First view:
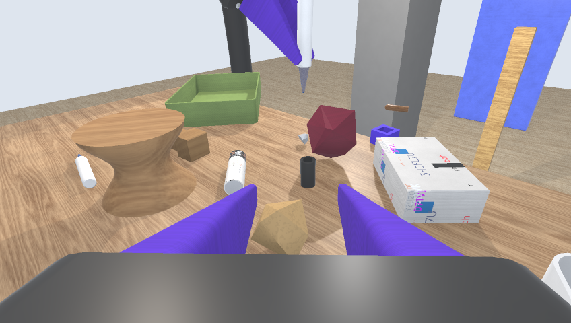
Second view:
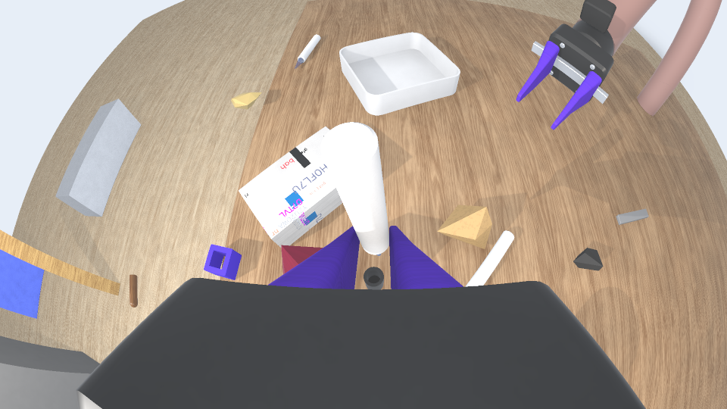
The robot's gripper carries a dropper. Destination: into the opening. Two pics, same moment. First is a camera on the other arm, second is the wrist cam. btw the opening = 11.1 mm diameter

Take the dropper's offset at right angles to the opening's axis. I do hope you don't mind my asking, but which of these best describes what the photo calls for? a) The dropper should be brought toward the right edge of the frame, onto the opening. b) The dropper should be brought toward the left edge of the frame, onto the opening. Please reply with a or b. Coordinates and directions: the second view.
b
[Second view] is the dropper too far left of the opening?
no
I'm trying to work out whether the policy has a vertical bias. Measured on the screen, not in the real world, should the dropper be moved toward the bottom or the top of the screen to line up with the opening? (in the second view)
Top
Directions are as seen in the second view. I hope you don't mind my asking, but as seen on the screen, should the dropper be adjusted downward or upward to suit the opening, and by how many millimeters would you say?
Upward, 1.5 mm
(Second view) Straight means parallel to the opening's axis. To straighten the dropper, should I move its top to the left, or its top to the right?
Top to the right
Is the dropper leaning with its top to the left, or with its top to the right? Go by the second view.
Top to the left
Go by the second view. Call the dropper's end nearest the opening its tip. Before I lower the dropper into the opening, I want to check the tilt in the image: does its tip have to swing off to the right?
No
